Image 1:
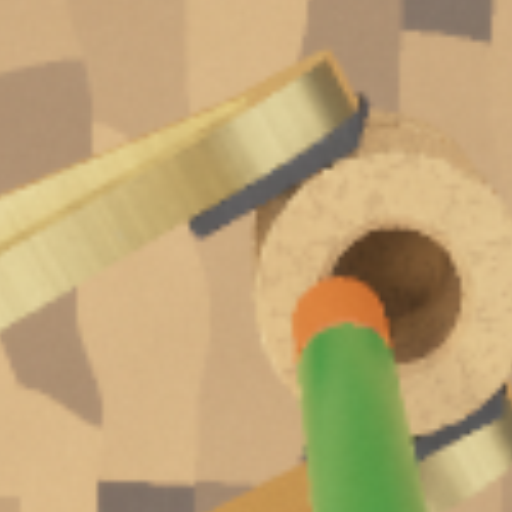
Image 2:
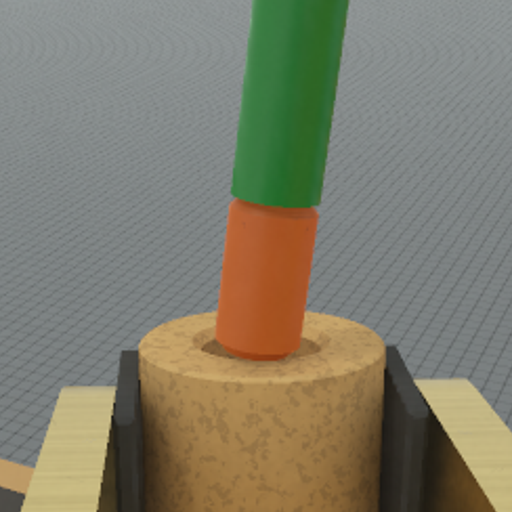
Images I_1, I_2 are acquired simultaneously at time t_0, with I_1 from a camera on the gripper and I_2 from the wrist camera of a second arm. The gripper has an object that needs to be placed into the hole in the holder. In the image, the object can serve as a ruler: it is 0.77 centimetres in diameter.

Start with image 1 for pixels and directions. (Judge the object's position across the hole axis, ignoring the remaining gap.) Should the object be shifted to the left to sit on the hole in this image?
No
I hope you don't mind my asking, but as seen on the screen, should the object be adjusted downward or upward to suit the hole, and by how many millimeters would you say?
Upward, 1.7 mm
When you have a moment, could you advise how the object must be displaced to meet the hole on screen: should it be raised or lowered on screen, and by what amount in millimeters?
Raised, 1.7 mm
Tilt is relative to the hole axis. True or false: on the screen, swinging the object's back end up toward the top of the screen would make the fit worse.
False
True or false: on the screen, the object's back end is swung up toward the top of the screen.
False
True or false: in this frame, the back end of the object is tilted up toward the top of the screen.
False
